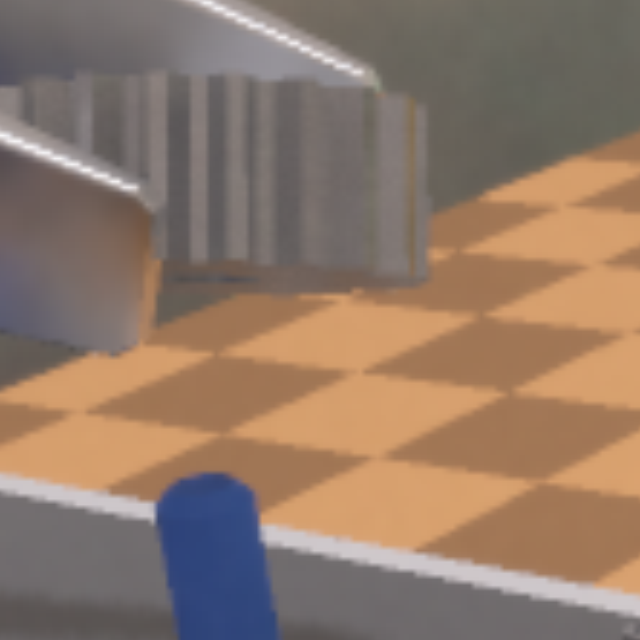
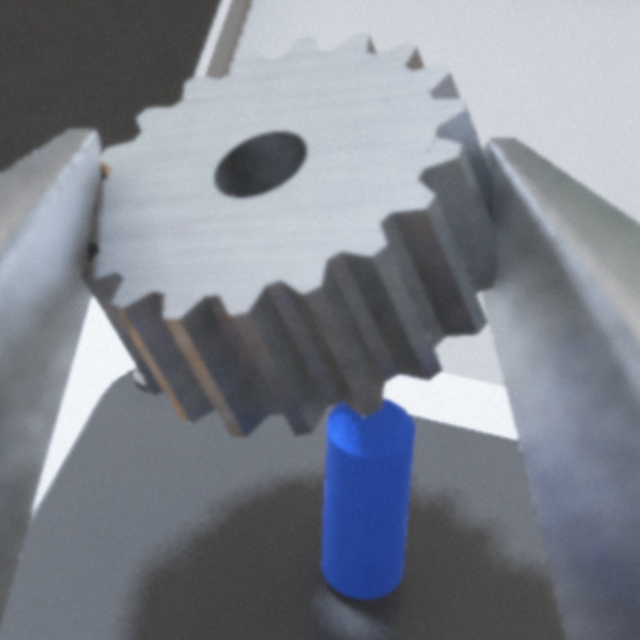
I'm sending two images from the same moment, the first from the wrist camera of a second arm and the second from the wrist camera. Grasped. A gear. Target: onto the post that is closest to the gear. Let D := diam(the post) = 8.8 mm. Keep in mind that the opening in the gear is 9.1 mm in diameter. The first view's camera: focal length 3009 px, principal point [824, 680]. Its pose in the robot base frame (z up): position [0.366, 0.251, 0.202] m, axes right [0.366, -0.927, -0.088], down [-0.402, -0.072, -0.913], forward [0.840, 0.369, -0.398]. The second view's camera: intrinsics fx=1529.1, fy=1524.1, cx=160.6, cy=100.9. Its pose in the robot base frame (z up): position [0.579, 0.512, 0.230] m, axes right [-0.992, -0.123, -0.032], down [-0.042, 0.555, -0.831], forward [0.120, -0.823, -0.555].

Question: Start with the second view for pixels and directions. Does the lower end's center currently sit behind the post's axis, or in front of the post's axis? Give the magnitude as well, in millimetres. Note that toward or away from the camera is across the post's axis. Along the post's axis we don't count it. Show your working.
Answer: The second view: lower end at [317, 280], post at [371, 415]
The first view: lower end at [209, 279], post at [201, 484]
Let g be the gap along the axis, d the offset away from the second view's camera, and s the offset to the right in the second view
s ≈ -5.9 mm
In the second view it looks 12.1 mm out along the axis: 0.7 g + 0.71 d + 0.02 s = 12.1
In the first view it looks 17.5 mm out along the axis: 0.95 g - 0.18 d - 0.25 s = 17.5
Solving: g = 17.0 mm, d = 0.5 mm
=> behind, 0.5 mm
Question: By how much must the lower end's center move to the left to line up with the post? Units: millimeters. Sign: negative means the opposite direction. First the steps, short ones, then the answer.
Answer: Lower end at [317, 280], post at [371, 415]
Gap along the axis ≈ 16.9 mm
Pushed straight on, it lands at [313, 408]
Its miss has a component of 58.7 px to the left
Scale that way ≈ 10.0 px/mm
Offset = 58.7 / 10.0 = 5.9 mm
=> -5.9
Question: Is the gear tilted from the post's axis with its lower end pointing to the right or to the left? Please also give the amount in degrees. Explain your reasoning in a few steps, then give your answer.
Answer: Lower end at [317, 280]
10 mm back along its center line: [280, 204]
If it were straight, that would be at [320, 197]
The difference has a component of 39.5 px to the left
At about 10.96 px/mm, that's 39.5 / 10.96 = 3.6 mm
Its upper end leans asin(3.6 / 10) = 21° that way, so its lower end points to the right
=> right, 21°
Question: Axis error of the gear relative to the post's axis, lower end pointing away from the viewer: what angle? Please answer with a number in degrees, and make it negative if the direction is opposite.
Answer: 3
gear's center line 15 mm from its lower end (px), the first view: [207, 105]
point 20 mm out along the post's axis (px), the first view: [161, 263]
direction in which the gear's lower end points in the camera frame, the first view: [0.00, 1.00, 0.05]
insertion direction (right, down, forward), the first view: [0.09, 0.91, 0.40]
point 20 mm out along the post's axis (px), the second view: [381, 262]
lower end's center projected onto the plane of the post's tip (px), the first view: [241, 461]
